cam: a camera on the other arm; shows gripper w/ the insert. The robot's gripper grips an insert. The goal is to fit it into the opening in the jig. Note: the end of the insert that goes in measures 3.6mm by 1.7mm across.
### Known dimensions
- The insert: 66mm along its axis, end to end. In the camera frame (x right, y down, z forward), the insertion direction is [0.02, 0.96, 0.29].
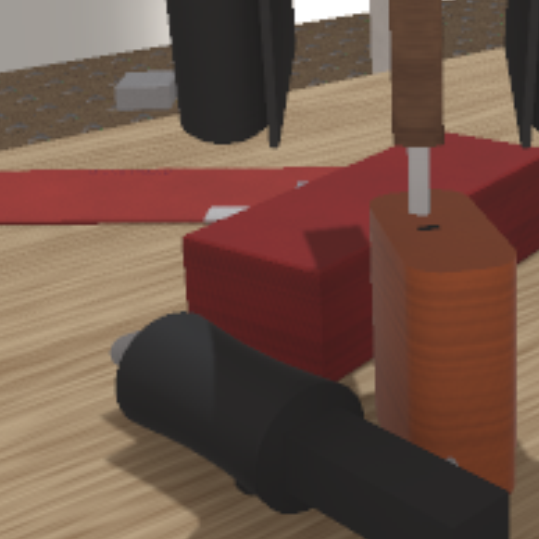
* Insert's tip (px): (419, 213)
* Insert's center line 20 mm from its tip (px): (417, 97)
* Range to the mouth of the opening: 19.7 cm
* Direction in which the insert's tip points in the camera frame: [0.02, 0.96, 0.29]
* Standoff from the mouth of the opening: 2.8 mm
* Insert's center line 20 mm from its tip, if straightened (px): (417, 97)
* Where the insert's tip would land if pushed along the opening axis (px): (420, 228)
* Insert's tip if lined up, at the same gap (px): (428, 212)

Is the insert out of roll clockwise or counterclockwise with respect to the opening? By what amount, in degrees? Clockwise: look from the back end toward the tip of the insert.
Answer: Can't tell exactly from this view: somewhere between 71° clockwise and 11° clockwise. A closer look or another angle would help.

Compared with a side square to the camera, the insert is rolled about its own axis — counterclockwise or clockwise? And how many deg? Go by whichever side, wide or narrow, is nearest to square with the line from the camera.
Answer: Unclear from this view: probably between 27° clockwise and 33° counterclockwise. I'd look again from closer, or from another side.

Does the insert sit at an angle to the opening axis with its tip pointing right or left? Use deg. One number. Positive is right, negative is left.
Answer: 0

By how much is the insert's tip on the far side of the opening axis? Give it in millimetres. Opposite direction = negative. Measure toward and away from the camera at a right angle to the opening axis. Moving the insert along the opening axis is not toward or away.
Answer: -0.4
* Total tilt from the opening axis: 0°
